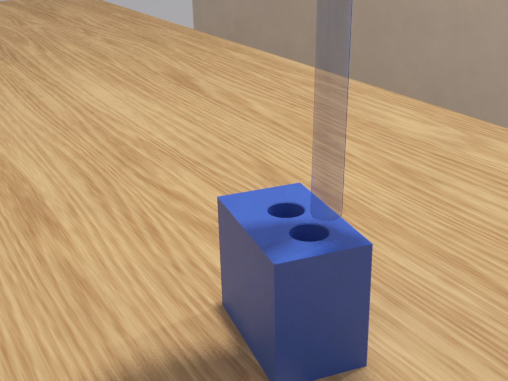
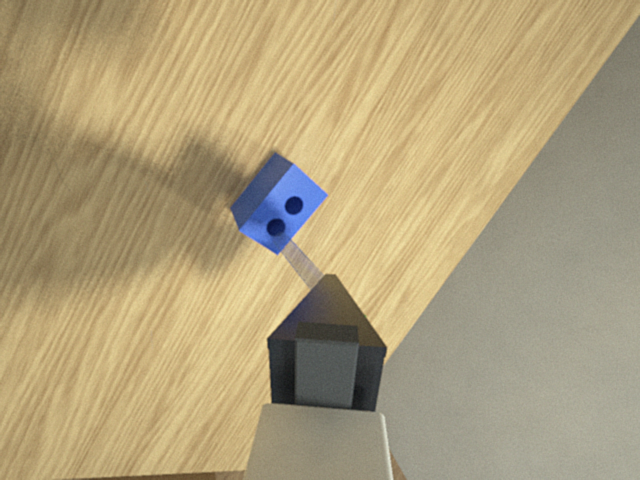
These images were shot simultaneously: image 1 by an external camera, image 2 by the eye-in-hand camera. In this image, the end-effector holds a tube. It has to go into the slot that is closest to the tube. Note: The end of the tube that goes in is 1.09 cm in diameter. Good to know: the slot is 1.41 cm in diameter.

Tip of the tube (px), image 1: x=326, y=215
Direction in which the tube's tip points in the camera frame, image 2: [-0.44, -0.39, 0.81]
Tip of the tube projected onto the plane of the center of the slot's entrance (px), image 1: x=325, y=233
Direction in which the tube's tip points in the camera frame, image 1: [0.00, 0.94, 0.34]
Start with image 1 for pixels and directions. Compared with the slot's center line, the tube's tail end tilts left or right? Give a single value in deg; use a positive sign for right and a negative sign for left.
1.1
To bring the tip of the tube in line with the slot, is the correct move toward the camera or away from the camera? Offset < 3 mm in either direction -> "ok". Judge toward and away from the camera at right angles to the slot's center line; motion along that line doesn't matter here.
ok
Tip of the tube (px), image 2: x=280, y=238
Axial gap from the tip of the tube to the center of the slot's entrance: 7.0 mm
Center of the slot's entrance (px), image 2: x=276, y=227
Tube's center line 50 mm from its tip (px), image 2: x=308, y=272
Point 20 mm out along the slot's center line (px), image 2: x=283, y=238
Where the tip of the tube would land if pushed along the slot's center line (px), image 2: x=277, y=234
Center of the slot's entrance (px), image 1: x=309, y=231
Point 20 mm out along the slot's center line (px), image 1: x=309, y=178
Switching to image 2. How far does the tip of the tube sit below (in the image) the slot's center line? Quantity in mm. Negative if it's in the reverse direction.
5.9
